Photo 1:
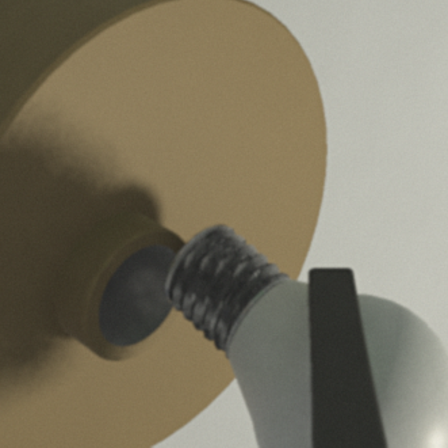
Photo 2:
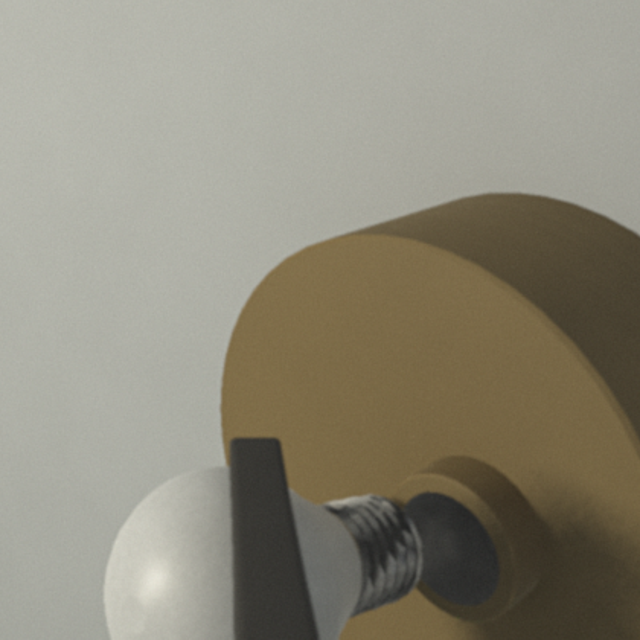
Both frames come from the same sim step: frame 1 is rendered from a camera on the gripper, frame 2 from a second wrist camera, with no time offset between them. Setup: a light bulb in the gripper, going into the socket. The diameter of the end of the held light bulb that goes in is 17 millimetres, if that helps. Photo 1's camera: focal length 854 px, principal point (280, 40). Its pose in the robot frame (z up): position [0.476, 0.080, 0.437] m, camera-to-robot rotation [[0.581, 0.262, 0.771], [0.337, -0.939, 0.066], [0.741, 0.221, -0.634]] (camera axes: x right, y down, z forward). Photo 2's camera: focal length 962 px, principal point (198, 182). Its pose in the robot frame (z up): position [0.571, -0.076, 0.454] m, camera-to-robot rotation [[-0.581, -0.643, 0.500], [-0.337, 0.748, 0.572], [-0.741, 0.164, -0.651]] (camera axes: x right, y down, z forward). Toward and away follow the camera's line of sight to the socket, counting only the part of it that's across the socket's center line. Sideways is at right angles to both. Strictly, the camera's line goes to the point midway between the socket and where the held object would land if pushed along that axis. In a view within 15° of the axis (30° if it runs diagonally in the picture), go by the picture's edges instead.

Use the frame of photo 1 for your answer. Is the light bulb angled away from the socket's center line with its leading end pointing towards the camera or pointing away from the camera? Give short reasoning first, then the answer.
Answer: If it were straight, the light bulb would be seen about 51° from end-on
It's seen about 63° from end-on
Its rear end leans 63 - 51 = 12° away from the camera, so its leading end points towards the camera
=> towards
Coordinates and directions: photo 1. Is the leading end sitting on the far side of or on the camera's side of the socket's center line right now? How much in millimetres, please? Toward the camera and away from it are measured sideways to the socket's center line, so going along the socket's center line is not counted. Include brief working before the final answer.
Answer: Photo 1: leading end at (197, 261), socket at (141, 295)
Photo 2: leading end at (382, 546), socket at (447, 548)
Let g be the gap along the axis, d the offset away from photo 1's camera, and s the offset downward in photo 1
s ≈ -9.6 mm
In photo 1 it looks 5.1 mm out along the axis: 0.76 g + 0.65 d + 0.03 s = 5.1
In photo 2 it looks -5.9 mm across the axis (down is positive): -0.99 d + 0.16 s = -5.9
Solving: g = 3.3 mm, d = 4.4 mm
=> 4.4 mm to the far side
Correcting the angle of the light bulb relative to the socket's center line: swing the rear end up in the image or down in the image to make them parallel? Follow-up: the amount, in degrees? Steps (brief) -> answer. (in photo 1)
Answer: Leading end at (197, 261)
30 mm back along its center line: (323, 374)
If it were straight, that would be at (328, 336)
The difference has a component of 34.6 px down in the image
At about 6.67 px/mm, that's 34.6 / 6.67 = 5.2 mm
Its rear end leans asin(5.2 / 30) = 10° that way, so its leading end points up in the image
=> 10 degrees up
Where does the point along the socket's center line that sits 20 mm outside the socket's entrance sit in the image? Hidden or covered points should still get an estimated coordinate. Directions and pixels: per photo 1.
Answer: (222, 347)
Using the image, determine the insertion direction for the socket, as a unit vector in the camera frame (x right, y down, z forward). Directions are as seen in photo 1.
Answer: [-0.74, -0.22, 0.63]
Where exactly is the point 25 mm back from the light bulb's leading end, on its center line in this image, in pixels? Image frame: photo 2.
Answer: (281, 574)
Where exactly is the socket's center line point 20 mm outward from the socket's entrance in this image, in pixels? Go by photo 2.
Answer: (368, 605)
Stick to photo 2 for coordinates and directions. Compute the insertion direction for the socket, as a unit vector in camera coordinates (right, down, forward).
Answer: [0.74, -0.16, 0.65]
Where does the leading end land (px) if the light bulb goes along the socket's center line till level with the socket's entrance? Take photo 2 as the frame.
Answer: (394, 538)
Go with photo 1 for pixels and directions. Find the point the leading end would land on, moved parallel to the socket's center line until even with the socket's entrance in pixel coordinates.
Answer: (184, 254)
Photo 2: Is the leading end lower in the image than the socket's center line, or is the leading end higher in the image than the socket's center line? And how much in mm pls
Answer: 5.7 mm higher
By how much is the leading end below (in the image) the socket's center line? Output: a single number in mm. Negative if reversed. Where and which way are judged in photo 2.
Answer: -5.7
